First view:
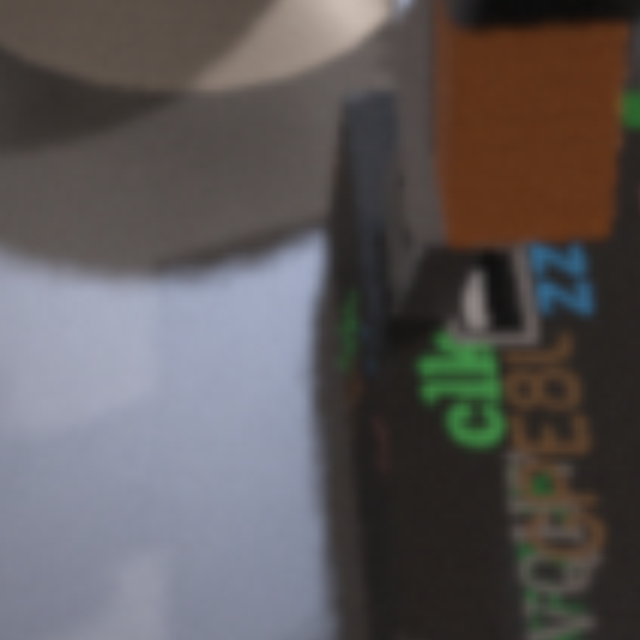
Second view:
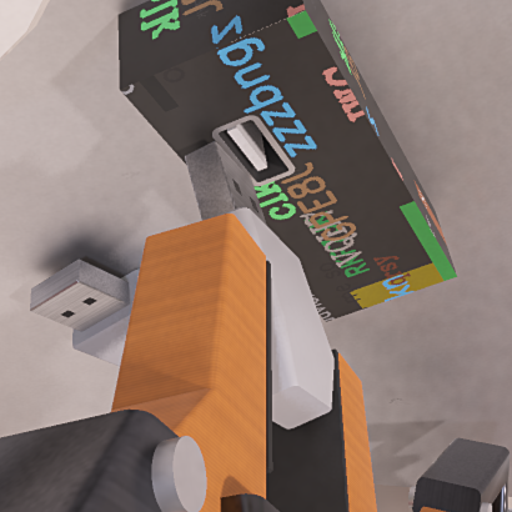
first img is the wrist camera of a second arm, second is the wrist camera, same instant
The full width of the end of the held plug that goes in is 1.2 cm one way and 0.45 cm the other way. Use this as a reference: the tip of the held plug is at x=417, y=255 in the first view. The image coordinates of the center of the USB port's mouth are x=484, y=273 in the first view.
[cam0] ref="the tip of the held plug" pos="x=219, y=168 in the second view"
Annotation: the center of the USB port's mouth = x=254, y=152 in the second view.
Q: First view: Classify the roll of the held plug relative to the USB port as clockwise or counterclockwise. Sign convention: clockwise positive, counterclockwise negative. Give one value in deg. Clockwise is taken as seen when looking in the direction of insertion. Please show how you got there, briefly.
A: Across its tip, its midline runs from x=387, y=252 to x=447, y=257
Matched to the USB port, that would run from x=387, y=252 to x=447, y=257
So it's rolled about 0°
Answer: 0

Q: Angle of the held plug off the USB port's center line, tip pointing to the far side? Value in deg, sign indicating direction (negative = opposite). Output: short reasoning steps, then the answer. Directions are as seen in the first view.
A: Tip at x=417, y=255
10 mm back along its center line: x=451, y=167
If it were straight, that would be at x=434, y=154
The difference has a component of 8.0 px to the near side
At about 9.89 px/mm, that's 8.0 / 9.89 = 0.8 mm
Its back end leans asin(0.8 / 10) = 5° that way, so its tip points to the far side
Answer: 5

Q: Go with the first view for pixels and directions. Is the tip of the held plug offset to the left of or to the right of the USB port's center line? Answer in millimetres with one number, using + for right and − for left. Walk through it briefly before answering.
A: Tip at x=417, y=255, USB port at x=484, y=273
Gap along the axis ≈ 1.0 mm
Pushed straight in, it lands at x=415, y=264
Its miss has a component of 68.9 px left
Scale that way ≈ 13.86 px/mm
Offset = 68.9 / 13.86 = 5.0 mm
Answer: -5.0

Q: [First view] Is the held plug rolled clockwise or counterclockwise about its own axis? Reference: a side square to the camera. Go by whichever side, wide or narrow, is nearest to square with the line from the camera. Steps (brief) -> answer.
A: Across its tip, its midline runs from x=387, y=252 to x=447, y=257
Square to the camera, that would run from x=388, y=244 to x=446, y=266
So it's rolled about 21° counterclockwise
Answer: counterclockwise

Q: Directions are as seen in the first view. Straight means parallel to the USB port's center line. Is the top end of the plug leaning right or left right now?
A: Right

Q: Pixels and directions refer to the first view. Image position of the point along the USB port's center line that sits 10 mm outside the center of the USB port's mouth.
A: x=503, y=174

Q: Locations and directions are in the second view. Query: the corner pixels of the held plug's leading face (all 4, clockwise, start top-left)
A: x=183, y=155, x=214, y=139, x=252, y=180, x=223, y=194

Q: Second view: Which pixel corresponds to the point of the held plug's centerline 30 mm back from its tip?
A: x=286, y=389

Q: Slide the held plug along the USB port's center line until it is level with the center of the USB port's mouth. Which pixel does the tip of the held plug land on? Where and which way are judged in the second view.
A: x=218, y=162
